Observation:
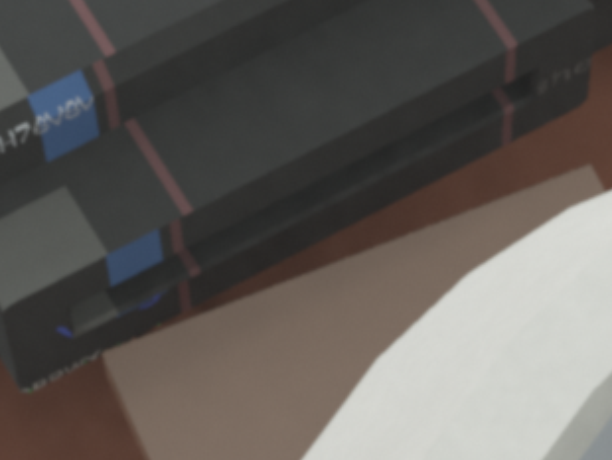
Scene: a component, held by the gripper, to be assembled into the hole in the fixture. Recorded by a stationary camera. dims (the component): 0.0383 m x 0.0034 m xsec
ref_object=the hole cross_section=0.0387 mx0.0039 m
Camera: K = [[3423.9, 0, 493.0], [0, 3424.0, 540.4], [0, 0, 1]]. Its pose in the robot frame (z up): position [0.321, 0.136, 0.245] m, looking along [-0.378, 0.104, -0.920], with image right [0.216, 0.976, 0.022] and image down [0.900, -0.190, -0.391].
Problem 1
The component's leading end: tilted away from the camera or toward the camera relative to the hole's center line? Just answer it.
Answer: away
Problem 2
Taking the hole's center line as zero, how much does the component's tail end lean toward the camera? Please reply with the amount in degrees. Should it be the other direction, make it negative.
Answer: 5
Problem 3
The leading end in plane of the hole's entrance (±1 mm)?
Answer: no
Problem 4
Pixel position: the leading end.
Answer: (349, 267)
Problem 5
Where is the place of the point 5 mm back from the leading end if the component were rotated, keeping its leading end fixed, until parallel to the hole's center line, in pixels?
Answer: (384, 320)
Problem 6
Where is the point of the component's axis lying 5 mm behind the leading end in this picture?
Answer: (376, 322)
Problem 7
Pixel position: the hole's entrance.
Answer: (307, 201)
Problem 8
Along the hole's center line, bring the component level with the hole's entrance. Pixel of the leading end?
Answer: (307, 203)
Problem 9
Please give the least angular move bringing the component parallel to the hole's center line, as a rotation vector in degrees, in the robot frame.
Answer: [-1, 3, 7]
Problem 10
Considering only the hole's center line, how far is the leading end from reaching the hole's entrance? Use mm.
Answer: 6 mm
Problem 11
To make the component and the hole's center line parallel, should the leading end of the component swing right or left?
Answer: left
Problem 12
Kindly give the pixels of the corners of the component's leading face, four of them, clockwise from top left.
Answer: (100, 350), (589, 162), (588, 187), (105, 374)
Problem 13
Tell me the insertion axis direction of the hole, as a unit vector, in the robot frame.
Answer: [-0.95, -0.32, 0.00]
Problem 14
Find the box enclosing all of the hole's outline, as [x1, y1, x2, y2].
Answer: [71, 71, 534, 334]
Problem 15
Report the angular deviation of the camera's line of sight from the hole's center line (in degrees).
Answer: 65°
